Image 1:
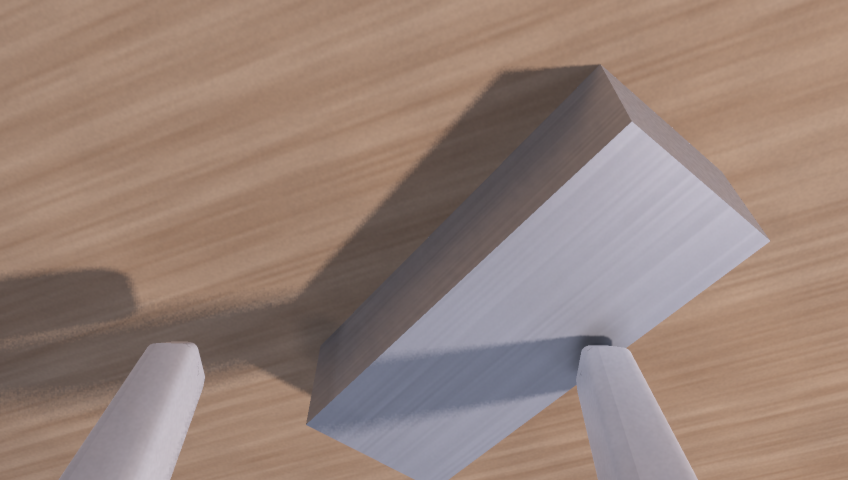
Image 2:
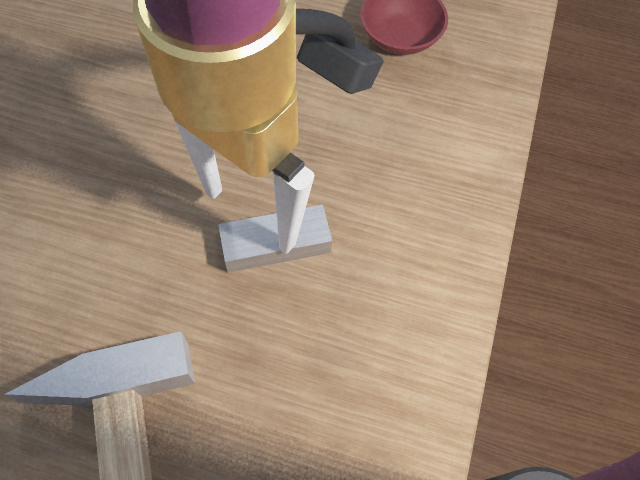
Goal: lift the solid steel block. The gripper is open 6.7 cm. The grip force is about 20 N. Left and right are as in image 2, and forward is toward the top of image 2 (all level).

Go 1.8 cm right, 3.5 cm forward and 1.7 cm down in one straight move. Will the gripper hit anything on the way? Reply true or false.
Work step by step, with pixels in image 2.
Path of the gripper's tip: (250, 219) to (276, 191)
Height above the table: 2.4 cm to 0.6 cm
After 0.4 cm, a finger hits the solid steel block at (291, 236).
Answer: true
